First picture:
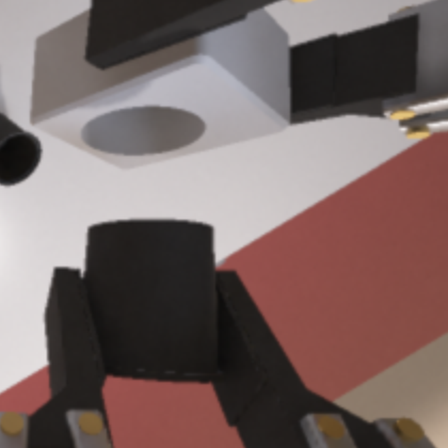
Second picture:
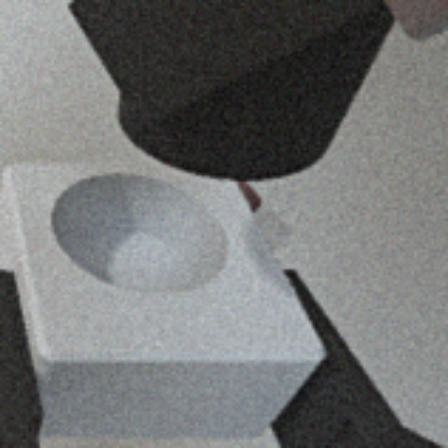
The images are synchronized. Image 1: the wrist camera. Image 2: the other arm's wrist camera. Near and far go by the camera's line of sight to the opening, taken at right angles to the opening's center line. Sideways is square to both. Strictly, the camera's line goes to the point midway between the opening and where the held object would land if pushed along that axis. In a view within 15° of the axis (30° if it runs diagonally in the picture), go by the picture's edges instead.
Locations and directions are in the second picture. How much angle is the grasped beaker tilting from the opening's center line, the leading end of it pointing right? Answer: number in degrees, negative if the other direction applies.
5
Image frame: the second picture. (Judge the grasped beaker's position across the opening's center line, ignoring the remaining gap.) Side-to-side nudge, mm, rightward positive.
-6 mm
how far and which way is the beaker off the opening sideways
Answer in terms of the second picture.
6 mm right
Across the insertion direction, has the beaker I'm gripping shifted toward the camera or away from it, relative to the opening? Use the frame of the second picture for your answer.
It has shifted toward the camera.
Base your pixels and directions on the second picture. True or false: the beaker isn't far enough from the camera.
True
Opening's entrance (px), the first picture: (140, 133)
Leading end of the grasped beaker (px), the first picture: (148, 229)
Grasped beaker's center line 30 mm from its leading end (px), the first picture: (144, 346)
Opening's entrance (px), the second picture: (138, 229)
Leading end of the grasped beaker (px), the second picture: (220, 119)
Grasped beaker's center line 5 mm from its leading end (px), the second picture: (229, 91)
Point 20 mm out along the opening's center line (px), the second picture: (170, 144)
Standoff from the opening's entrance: 29 mm
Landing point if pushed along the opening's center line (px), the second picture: (164, 249)
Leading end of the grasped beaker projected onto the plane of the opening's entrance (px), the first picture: (152, 123)
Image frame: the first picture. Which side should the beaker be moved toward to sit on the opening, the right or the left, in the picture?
left
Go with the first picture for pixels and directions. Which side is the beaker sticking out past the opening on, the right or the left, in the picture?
right
